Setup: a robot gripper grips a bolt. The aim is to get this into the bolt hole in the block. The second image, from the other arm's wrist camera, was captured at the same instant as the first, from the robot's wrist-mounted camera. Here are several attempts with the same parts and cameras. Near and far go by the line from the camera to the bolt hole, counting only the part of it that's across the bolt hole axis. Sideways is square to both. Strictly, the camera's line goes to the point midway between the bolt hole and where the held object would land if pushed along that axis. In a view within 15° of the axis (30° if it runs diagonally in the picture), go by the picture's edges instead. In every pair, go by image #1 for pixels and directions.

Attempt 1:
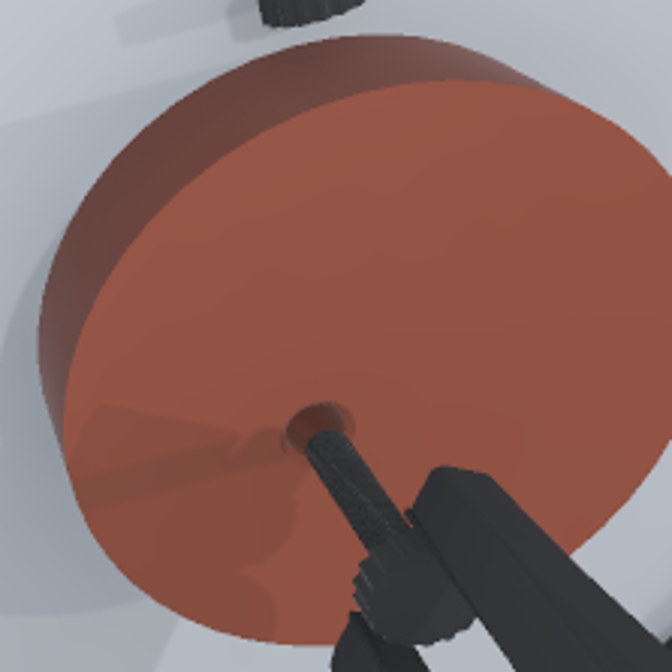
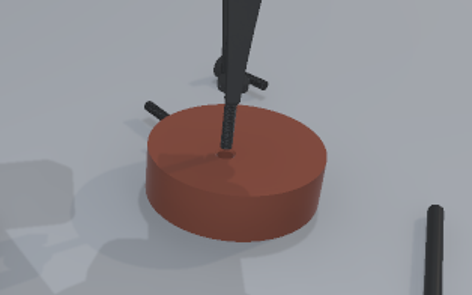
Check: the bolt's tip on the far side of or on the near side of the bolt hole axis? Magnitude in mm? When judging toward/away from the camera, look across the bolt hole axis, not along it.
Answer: 0.0 mm
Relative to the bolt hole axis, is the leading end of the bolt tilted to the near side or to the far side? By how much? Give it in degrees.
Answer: 0°
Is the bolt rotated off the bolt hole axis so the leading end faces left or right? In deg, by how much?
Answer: 0°
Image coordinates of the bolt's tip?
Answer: (326, 446)

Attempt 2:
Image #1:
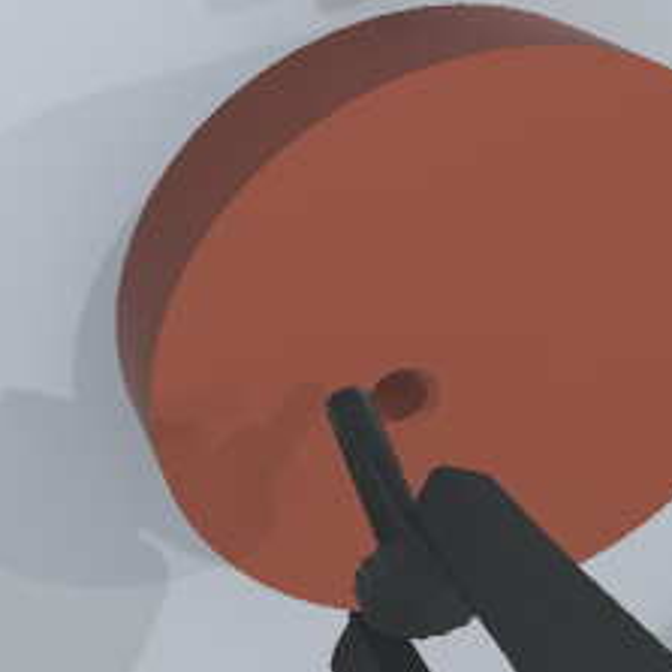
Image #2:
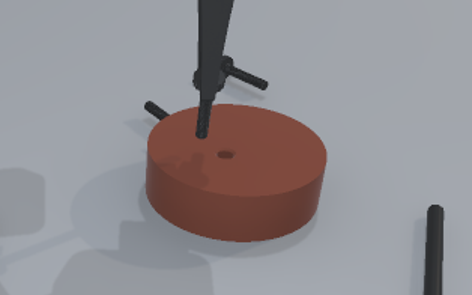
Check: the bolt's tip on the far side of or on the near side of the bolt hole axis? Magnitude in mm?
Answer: Near side, 7.2 mm
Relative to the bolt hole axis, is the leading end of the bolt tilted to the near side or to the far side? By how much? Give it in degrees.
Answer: Near side, 8°
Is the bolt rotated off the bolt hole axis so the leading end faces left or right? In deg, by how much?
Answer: Right, 10°
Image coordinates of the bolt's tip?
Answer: (347, 402)

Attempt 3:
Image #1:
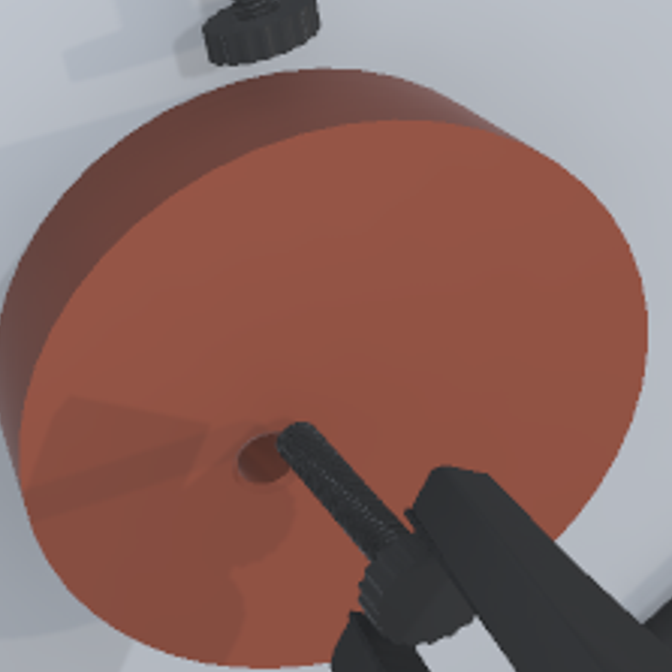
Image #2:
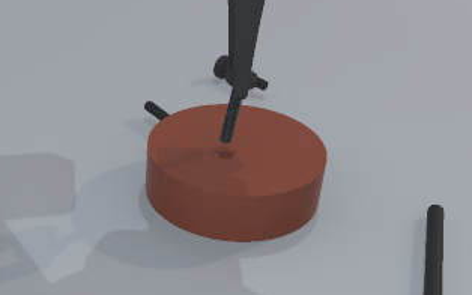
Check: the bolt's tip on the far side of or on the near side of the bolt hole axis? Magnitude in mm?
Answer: Near side, 2.6 mm
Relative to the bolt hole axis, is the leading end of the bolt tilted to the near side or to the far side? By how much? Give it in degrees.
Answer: Near side, 6°
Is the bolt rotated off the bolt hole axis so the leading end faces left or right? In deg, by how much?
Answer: Left, 4°
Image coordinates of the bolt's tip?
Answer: (295, 438)

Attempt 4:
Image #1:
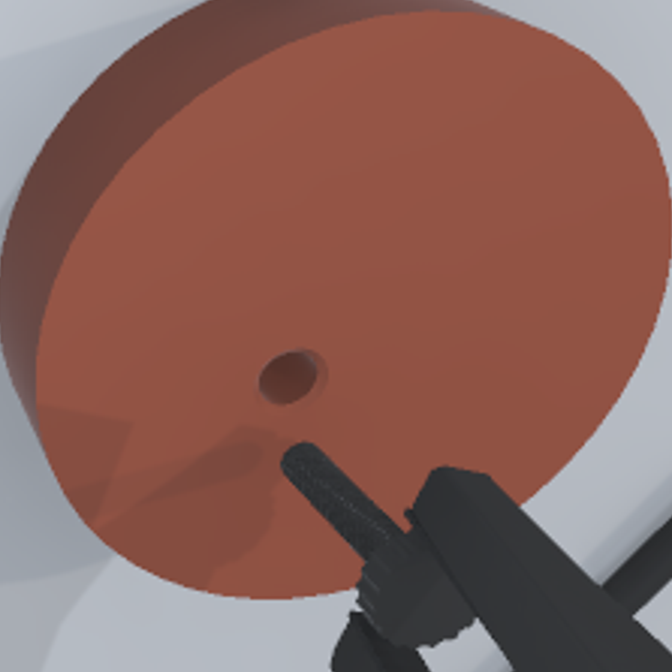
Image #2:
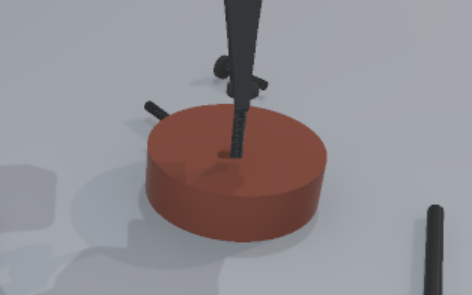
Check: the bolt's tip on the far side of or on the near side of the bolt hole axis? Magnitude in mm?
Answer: Far side, 5.7 mm
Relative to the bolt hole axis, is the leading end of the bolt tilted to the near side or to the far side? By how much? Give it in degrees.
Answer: Far side, 3°
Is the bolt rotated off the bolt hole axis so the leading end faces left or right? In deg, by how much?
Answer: Left, 4°
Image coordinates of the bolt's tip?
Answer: (300, 459)

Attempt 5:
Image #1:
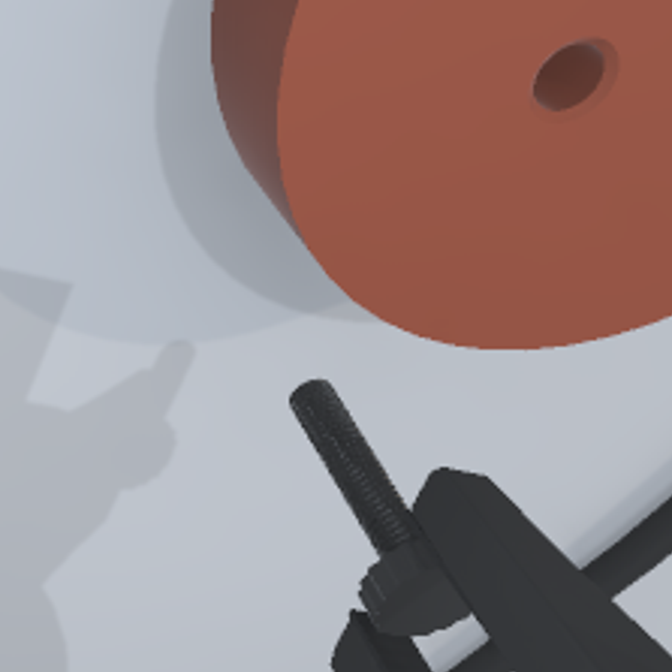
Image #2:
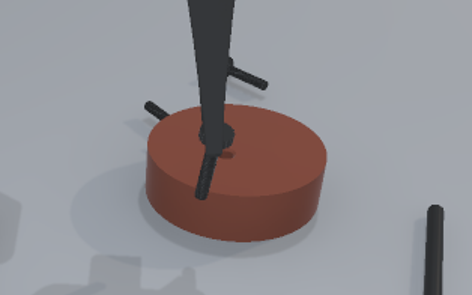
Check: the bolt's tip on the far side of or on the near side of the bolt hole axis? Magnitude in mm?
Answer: Far side, 5.8 mm
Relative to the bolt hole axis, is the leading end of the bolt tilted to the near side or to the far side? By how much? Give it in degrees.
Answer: Near side, 9°
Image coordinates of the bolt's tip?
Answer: (309, 394)
